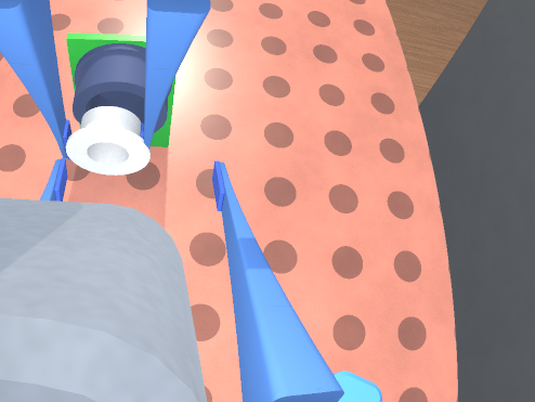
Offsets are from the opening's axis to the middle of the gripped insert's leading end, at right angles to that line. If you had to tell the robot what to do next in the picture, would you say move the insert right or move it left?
I'd say move it right.
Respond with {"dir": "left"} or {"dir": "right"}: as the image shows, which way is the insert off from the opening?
{"dir": "left"}
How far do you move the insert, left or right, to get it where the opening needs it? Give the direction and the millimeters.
3.4 mm right
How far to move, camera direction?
3.7 mm toward the camera.
